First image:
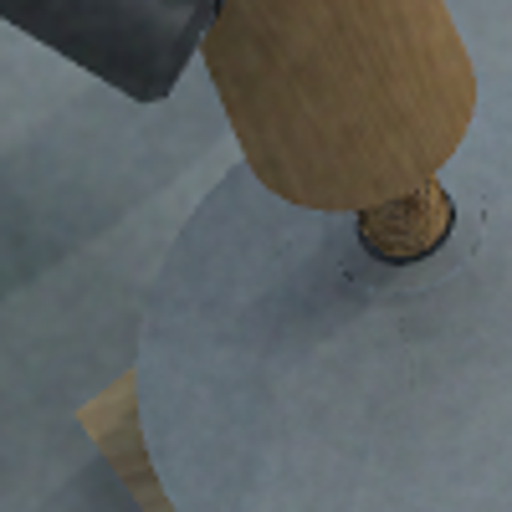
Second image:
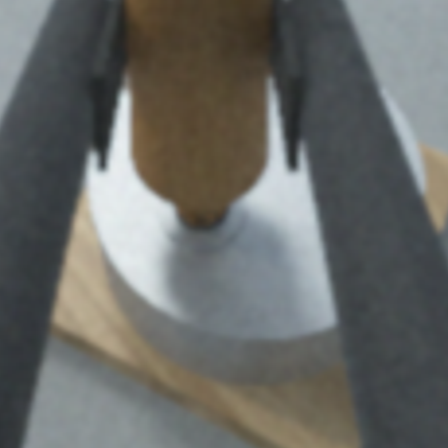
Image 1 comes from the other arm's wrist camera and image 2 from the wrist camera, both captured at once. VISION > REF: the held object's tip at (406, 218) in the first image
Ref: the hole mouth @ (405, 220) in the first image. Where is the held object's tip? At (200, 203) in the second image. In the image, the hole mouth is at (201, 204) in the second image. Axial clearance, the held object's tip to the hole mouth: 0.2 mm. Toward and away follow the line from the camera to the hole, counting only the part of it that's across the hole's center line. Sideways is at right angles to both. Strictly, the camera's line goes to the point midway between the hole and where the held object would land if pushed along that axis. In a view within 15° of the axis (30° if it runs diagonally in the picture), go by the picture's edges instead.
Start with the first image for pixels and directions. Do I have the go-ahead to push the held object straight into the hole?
Yes. It's lined up and straight, so push it straight in.
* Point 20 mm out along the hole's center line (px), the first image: (361, 122)
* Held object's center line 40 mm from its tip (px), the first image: (312, 4)
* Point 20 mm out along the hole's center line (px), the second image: (201, 153)
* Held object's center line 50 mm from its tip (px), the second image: (198, 55)
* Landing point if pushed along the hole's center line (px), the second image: (200, 204)
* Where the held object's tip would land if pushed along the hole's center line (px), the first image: (406, 218)
